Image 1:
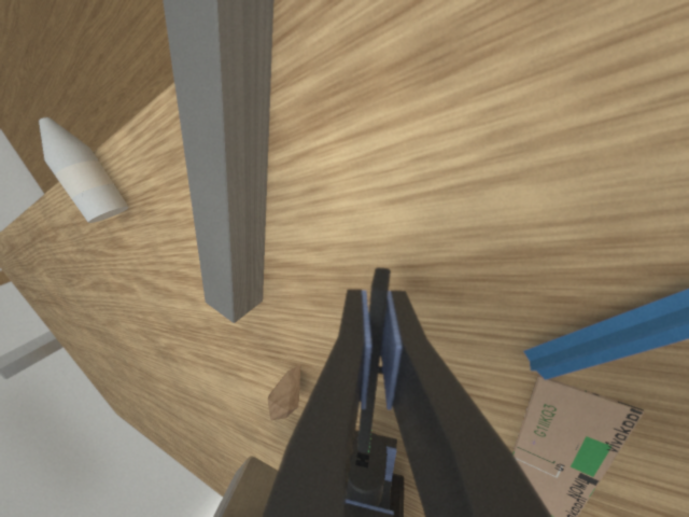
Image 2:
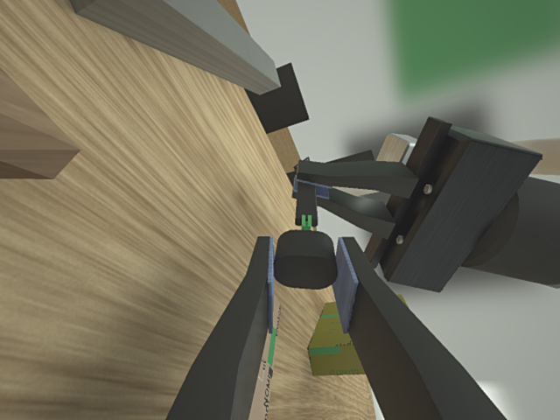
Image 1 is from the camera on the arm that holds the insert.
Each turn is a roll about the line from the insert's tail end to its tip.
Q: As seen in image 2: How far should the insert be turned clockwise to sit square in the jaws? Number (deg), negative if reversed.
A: 11
